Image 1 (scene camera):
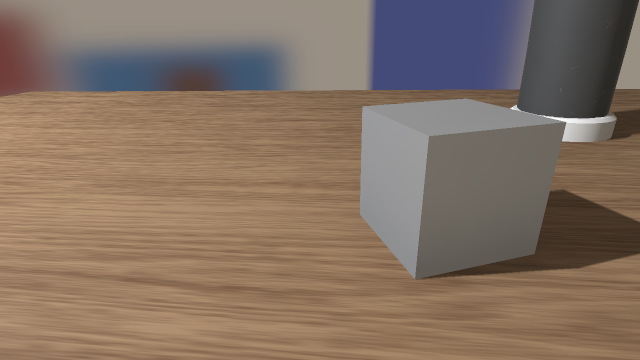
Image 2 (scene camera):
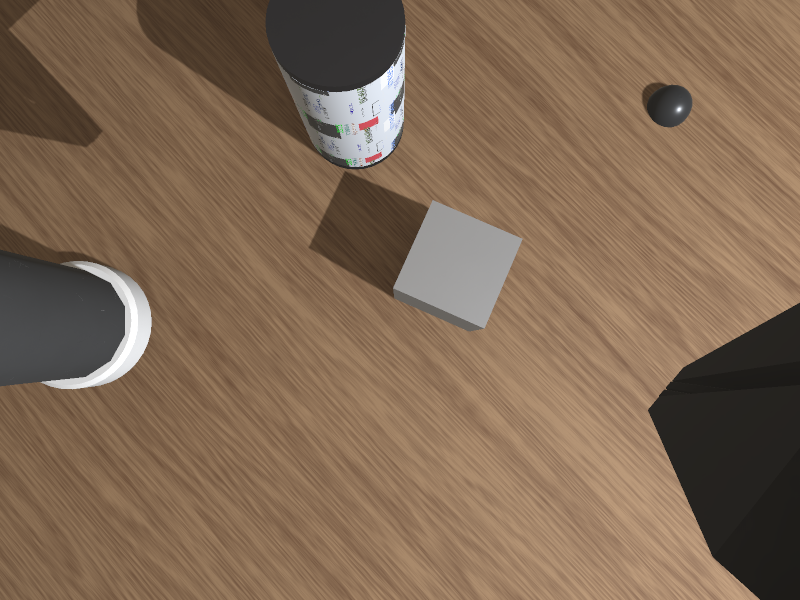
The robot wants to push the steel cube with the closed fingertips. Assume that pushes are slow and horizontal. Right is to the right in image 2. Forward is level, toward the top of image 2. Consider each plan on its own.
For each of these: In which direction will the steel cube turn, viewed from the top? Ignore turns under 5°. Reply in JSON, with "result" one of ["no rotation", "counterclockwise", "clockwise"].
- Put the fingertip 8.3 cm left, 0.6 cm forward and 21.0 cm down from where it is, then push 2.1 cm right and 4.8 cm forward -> {"result": "clockwise"}
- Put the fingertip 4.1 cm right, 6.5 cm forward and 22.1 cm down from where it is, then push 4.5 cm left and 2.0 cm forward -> {"result": "counterclockwise"}
